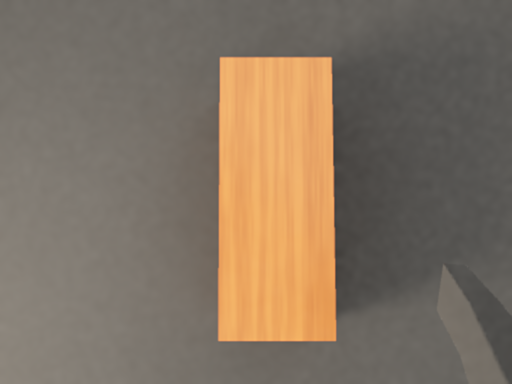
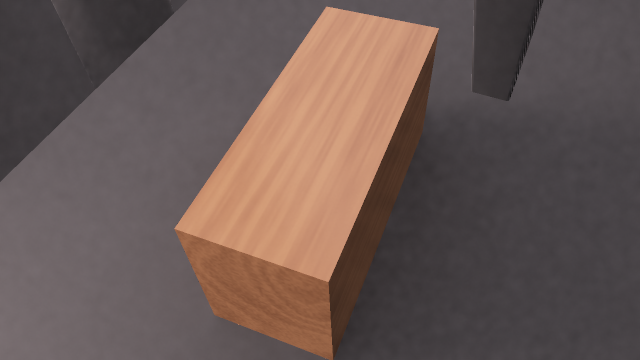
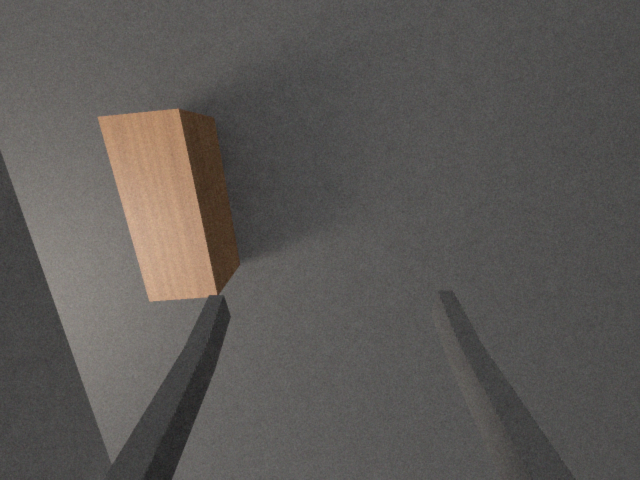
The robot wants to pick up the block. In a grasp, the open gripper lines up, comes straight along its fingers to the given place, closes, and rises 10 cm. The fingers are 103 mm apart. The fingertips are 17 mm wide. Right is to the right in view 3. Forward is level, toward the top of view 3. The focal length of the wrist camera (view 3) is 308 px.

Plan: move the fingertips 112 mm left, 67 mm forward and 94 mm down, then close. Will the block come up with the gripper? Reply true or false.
true

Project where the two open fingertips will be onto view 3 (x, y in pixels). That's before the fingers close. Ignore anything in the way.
[108, 159] and [246, 155]
